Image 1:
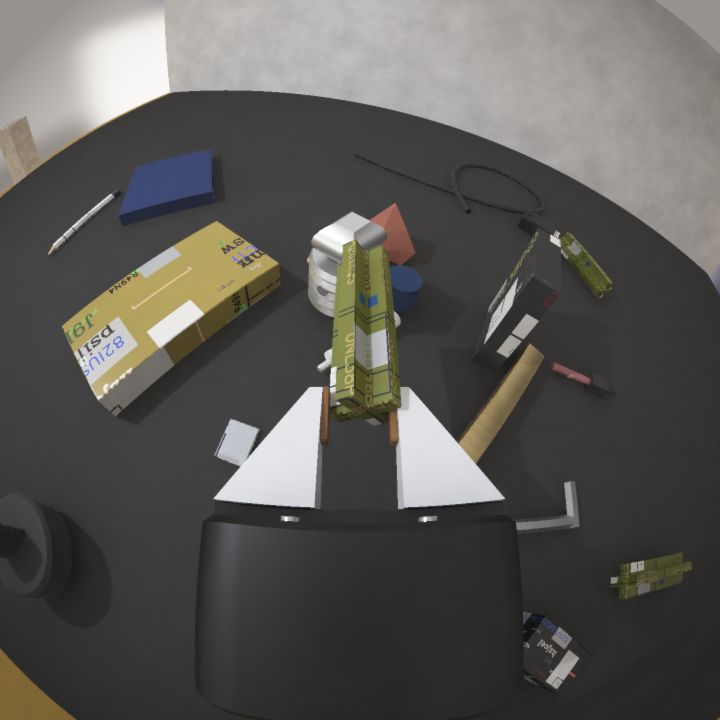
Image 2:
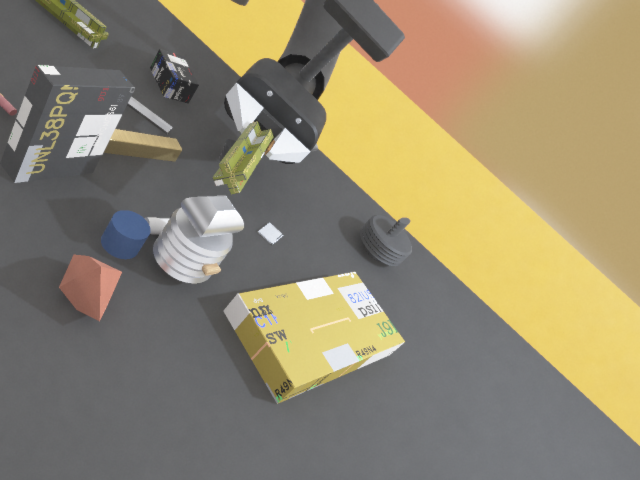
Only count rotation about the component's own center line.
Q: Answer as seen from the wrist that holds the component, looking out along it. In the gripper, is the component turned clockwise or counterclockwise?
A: Counterclockwise
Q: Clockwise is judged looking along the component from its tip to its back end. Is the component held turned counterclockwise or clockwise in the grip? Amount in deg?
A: Clockwise, 31°
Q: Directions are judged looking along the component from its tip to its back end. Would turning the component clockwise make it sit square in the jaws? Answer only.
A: No
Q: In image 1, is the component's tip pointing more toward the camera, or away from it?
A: Away
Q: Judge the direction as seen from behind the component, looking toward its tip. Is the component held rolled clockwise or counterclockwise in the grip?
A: Counterclockwise
